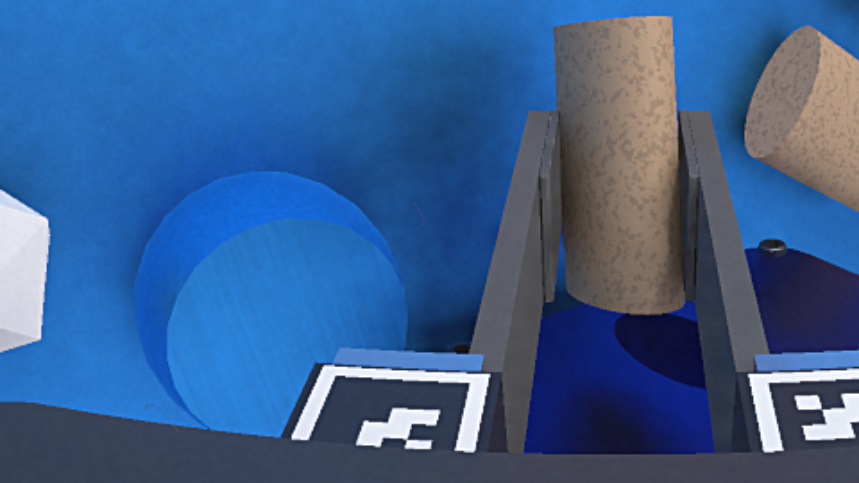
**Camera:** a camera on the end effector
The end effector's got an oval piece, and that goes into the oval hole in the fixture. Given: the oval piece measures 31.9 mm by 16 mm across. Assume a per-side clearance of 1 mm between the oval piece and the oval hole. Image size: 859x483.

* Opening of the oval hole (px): [682, 348]
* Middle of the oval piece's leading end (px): [622, 293]
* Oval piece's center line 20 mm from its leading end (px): [617, 173]
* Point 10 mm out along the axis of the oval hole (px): [683, 299]
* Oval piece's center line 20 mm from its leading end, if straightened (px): [621, 180]
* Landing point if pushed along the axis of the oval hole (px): [623, 372]
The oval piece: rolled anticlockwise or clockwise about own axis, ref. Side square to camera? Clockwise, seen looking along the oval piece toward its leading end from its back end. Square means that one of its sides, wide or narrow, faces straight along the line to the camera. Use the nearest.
Anticlockwise
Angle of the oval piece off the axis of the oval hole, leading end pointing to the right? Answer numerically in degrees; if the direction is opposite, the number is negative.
3
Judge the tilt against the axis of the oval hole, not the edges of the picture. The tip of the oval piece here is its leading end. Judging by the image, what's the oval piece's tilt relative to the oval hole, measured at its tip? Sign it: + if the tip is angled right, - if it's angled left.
3°
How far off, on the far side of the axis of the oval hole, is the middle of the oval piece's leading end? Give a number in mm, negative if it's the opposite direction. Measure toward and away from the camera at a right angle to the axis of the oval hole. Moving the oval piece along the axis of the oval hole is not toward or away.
-8.4
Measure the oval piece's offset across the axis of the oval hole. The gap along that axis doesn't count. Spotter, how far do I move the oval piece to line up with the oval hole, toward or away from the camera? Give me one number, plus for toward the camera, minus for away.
-8.4 mm
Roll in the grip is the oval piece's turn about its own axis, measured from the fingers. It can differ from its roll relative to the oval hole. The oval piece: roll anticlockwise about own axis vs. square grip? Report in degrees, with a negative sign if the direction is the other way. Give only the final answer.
24
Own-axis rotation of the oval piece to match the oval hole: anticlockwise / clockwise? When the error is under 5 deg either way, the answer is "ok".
Anticlockwise
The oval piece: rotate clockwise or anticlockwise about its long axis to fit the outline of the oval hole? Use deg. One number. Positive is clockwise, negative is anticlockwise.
-12
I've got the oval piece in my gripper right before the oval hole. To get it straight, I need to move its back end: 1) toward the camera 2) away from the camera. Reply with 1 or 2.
1
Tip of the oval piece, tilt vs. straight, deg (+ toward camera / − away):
14°
